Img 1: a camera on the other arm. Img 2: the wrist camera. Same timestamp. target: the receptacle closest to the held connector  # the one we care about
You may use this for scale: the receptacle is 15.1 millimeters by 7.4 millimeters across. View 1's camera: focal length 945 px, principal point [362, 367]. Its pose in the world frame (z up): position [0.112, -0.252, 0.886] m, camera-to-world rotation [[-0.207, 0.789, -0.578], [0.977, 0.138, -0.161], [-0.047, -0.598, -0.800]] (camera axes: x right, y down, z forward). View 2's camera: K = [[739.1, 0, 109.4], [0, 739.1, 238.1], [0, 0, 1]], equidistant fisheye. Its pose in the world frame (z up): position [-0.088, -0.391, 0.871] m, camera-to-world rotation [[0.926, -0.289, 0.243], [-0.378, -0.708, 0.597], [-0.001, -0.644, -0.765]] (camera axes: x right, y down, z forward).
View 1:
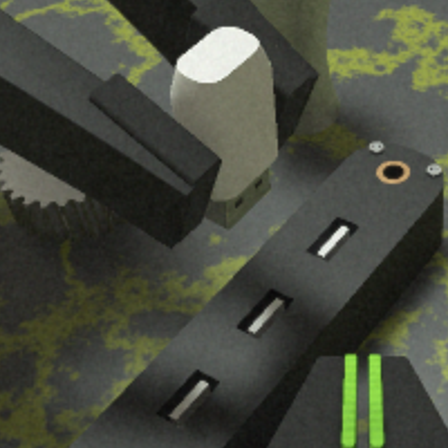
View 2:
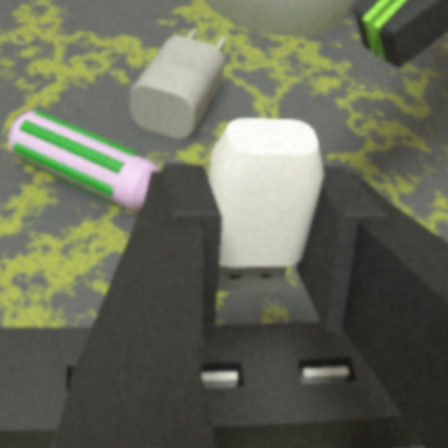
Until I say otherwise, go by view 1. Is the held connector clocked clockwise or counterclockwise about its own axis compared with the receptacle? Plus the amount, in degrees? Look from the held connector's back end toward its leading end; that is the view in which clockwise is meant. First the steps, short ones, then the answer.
Across its leading end, its midline runs from [224, 195] to [250, 209]
Matched to the receptacle, that would run from [224, 196] to [250, 209]
So it's rolled about 1° clockwise
Answer: Clockwise, 1°
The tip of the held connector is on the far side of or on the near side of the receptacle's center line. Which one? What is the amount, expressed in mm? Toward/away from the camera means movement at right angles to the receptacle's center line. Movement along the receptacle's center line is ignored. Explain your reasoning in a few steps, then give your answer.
View 1: leading end at [237, 202], receptacle at [265, 313]
View 2: leading end at [245, 279], receptacle at [214, 375]
Let g be the gap along the axis, d the offset away from view 1's camera, and s the offset to the right in view 1
s ≈ -1.1 mm
In view 1 it looks 24.3 mm out along the axis: 0.65 g + 0.76 d = 24.3
In view 2 it looks 21.1 mm out along the axis: 0.51 g - 0.76 d + 0.4 s = 21.1
Solving: g = 39.5 mm, d = -1.8 mm
Answer: Near side, 1.8 mm
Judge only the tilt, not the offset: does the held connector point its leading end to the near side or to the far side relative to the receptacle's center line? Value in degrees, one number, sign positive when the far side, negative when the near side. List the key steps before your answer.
If it were straight, the held connector would be seen about 48° from end-on
It's seen about 44° from end-on
Its back end leans 48 - 44 = 4° to the near side, so its leading end points to the far side
Answer: 4
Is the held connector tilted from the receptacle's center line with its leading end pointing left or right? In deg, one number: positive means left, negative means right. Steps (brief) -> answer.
Leading end at [237, 202]
30 mm back along its center line: [222, 90]
If it were straight, that would be at [213, 85]
The difference has a component of 8.7 px right
At about 5.34 px/mm, that's 8.7 / 5.34 = 1.6 mm
Its back end leans asin(1.6 / 30) = 3° that way, so its leading end points left
Answer: 3
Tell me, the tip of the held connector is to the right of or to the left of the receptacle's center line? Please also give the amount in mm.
Left, 1.1 mm
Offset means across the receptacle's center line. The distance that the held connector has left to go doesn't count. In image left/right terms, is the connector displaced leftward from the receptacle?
Yes
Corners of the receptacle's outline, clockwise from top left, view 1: [271, 288], [294, 299], [258, 339], [234, 327]
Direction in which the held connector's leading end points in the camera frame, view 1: [-0.02, 0.56, 0.83]
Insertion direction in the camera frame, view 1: [0.05, 0.60, 0.80]
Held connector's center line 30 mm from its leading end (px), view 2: [266, 171]
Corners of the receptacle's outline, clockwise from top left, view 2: [183, 363], [241, 361], [245, 386], [185, 388]
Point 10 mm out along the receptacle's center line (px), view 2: [219, 354]
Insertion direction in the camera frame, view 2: [0.00, 0.64, 0.76]
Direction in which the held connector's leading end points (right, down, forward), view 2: [0.00, 0.70, 0.71]
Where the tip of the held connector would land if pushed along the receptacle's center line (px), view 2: [222, 372]
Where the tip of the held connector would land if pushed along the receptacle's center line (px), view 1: [261, 320]
